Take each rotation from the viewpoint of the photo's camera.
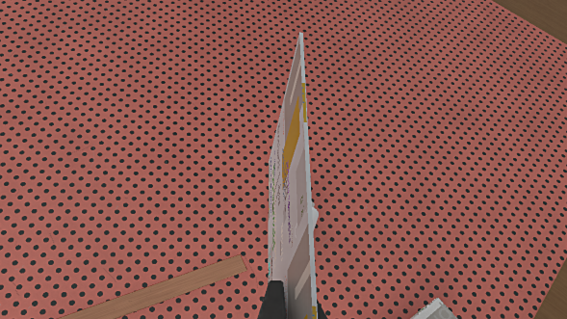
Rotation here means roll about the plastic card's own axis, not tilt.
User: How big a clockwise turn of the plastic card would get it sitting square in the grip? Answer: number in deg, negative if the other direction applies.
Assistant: -8
